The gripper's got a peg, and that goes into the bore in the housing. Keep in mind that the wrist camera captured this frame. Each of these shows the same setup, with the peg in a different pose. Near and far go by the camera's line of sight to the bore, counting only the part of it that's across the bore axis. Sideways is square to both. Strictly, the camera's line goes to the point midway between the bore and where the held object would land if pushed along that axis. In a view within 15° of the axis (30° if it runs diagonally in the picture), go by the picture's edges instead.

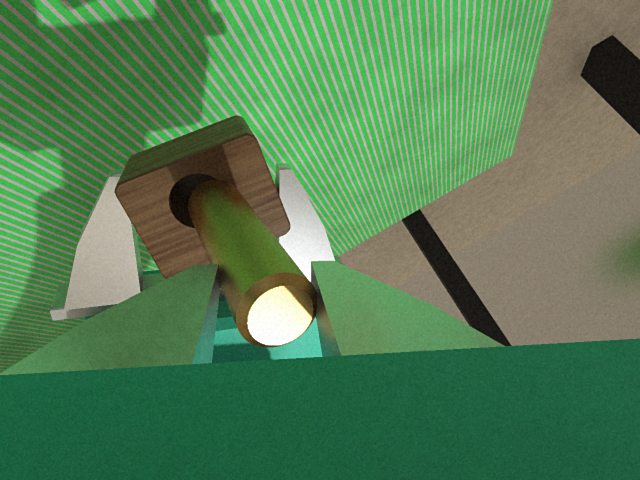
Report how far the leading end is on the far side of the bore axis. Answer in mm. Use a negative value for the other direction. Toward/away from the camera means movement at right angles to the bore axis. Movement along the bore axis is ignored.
0

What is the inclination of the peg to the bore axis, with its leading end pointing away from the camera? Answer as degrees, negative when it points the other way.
0

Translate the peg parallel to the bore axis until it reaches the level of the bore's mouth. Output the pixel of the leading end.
(214, 201)

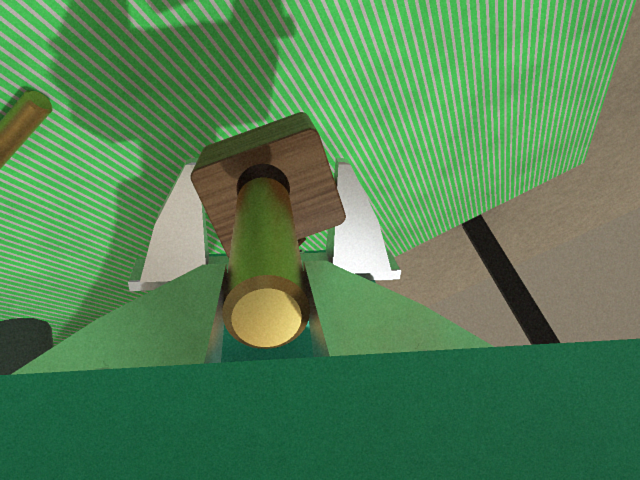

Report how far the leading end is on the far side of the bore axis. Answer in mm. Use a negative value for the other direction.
0

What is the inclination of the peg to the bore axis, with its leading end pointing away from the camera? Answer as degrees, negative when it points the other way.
0

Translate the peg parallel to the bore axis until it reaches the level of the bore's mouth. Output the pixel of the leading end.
(263, 189)

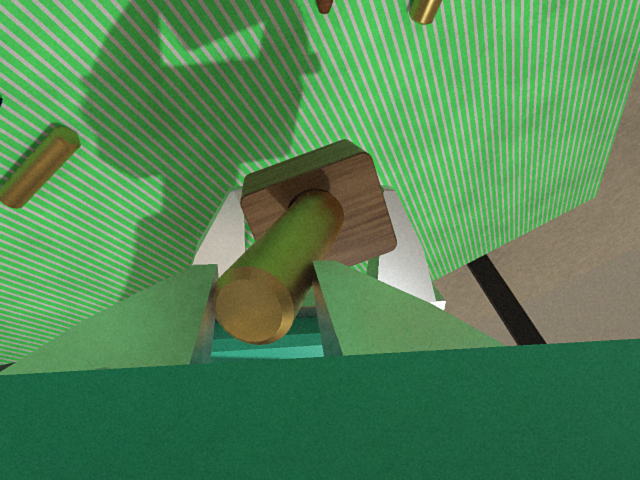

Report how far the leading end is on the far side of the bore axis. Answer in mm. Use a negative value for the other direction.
-1

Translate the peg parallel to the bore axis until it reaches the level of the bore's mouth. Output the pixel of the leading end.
(317, 210)

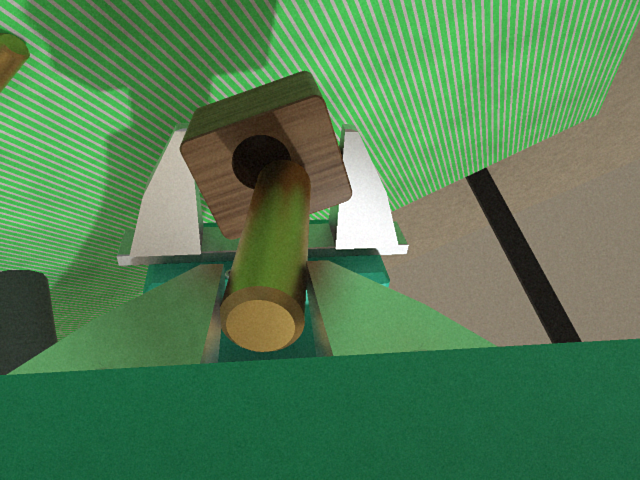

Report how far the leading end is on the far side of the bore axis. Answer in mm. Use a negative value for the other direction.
7

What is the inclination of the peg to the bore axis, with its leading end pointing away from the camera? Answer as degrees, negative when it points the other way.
0

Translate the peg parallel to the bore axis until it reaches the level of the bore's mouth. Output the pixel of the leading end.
(284, 181)

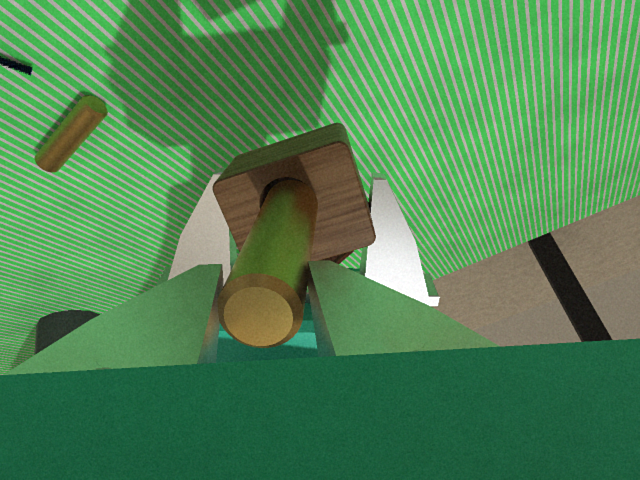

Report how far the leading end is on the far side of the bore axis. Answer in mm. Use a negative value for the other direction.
-1

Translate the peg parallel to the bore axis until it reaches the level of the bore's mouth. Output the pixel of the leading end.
(292, 203)

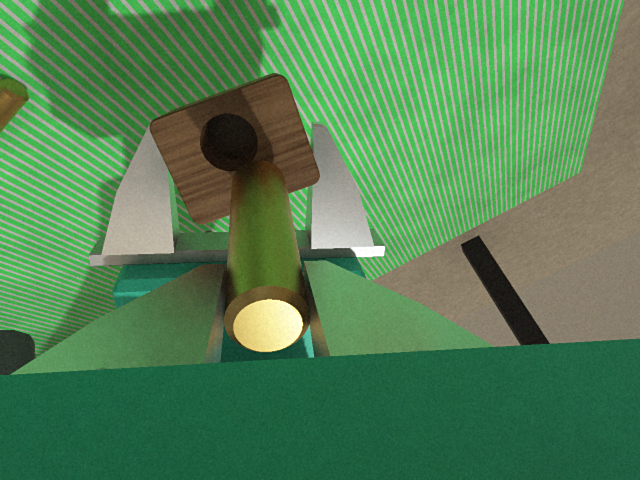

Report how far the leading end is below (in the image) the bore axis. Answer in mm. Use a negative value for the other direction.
13

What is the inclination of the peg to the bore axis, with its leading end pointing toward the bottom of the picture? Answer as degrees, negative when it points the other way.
-11

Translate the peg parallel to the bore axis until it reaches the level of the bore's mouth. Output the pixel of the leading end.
(259, 177)

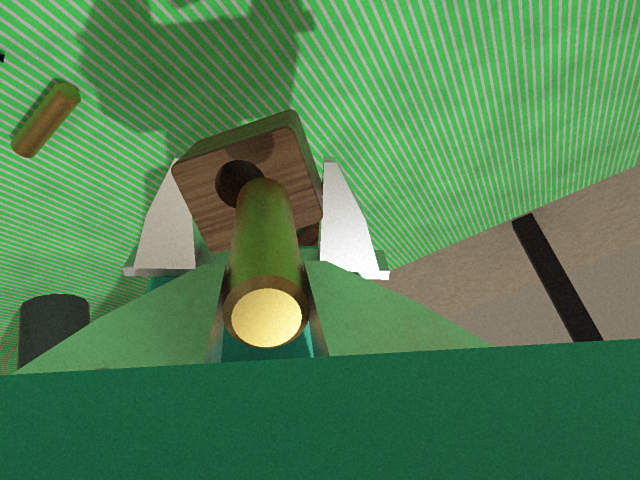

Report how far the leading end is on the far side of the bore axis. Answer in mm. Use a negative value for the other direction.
-4

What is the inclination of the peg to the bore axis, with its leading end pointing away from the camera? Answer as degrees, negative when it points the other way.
3

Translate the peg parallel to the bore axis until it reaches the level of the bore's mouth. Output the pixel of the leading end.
(268, 184)

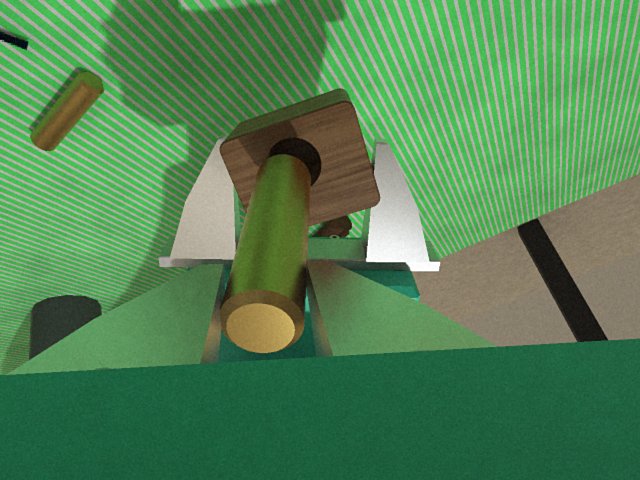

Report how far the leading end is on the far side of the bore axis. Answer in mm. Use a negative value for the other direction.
2

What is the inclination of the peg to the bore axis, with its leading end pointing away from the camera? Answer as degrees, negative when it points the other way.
-9

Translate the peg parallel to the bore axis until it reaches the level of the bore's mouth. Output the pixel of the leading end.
(285, 169)
